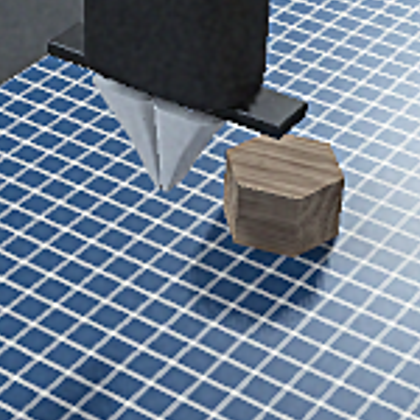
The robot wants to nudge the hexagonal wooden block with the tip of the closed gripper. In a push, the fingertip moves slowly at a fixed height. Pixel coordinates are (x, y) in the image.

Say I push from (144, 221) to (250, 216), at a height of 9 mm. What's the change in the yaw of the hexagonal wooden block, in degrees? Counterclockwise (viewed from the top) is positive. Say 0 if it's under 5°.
22
